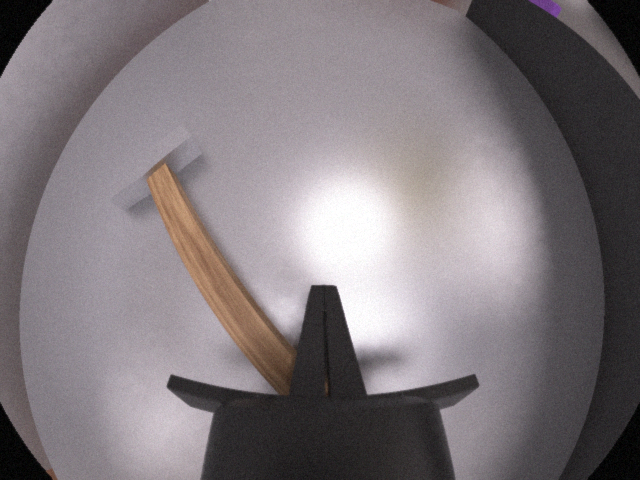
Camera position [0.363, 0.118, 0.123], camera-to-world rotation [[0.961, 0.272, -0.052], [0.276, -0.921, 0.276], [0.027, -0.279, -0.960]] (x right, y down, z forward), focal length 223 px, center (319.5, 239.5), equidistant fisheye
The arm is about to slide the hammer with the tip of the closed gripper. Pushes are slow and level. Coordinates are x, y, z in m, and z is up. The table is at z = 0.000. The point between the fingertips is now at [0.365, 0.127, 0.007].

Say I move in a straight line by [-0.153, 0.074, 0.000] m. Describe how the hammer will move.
It slides, and turns counterclockwise by about 45° (seen from above).

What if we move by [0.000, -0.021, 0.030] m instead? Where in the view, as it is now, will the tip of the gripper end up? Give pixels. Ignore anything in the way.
[312, 333]

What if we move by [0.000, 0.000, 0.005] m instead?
[324, 286]

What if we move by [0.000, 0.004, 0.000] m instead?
[326, 279]
